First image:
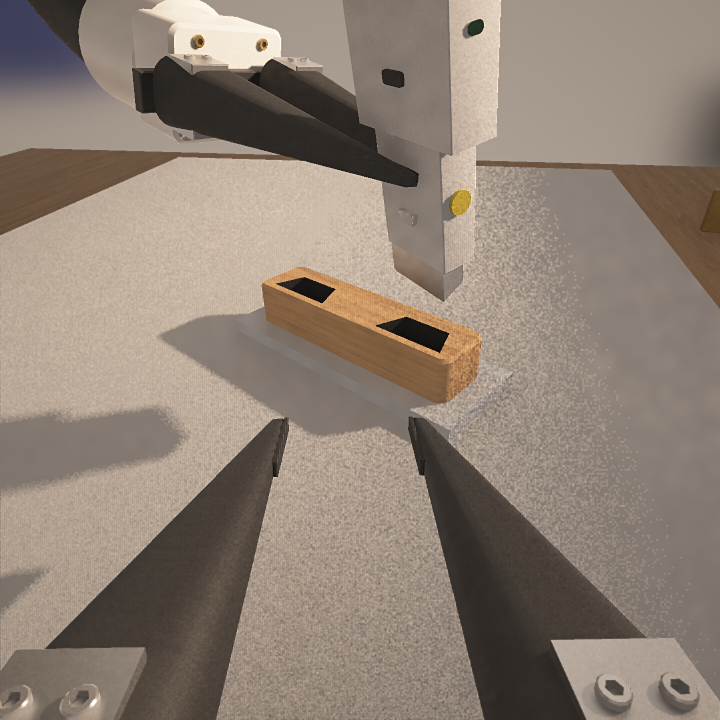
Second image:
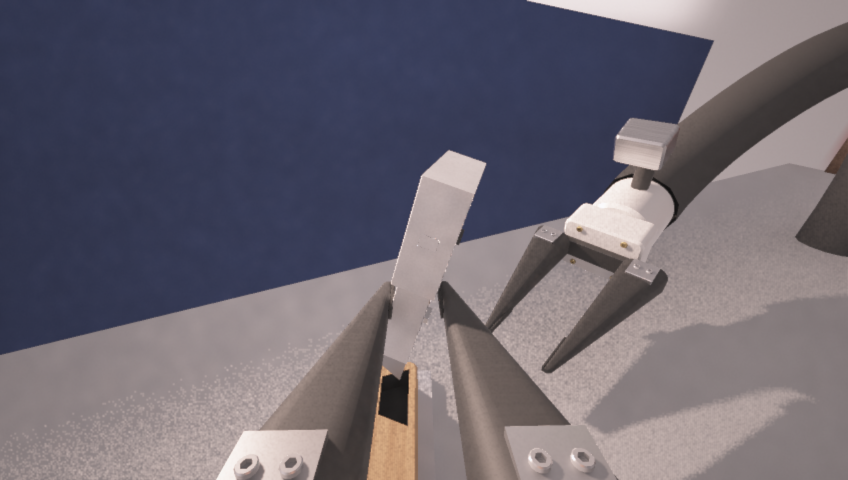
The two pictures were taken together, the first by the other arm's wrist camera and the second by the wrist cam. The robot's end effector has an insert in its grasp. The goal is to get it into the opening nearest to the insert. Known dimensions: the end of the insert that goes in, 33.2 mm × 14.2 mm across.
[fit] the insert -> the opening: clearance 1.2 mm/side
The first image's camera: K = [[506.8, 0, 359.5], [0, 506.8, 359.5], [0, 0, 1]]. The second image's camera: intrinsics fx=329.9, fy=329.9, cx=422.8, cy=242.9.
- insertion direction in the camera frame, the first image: [0.02, 0.83, 0.55]
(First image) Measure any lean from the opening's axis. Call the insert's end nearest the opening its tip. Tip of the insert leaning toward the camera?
No
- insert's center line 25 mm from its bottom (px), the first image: (428, 224)
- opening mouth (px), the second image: (394, 394)
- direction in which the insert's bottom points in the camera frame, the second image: [-0.27, 0.84, 0.47]
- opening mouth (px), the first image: (416, 331)
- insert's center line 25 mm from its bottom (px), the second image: (407, 319)
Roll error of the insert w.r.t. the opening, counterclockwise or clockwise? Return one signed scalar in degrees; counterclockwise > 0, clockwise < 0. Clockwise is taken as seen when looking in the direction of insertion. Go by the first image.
-16
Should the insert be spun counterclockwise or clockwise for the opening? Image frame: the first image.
Counterclockwise
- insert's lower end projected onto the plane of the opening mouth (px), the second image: (394, 385)
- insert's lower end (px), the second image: (396, 352)
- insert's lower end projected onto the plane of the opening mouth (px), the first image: (427, 336)
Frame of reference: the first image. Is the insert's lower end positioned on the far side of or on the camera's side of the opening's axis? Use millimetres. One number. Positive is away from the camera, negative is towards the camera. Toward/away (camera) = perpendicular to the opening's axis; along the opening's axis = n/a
-3.5
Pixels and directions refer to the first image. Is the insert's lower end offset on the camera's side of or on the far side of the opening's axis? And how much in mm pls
3.5 mm to the camera's side
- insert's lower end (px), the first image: (431, 279)
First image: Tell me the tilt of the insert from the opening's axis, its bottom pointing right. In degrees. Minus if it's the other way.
+6
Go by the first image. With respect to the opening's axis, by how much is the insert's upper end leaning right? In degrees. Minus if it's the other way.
-6
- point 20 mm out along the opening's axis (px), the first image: (418, 291)
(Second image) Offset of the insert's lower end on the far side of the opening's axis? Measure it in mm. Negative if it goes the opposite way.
+6.2
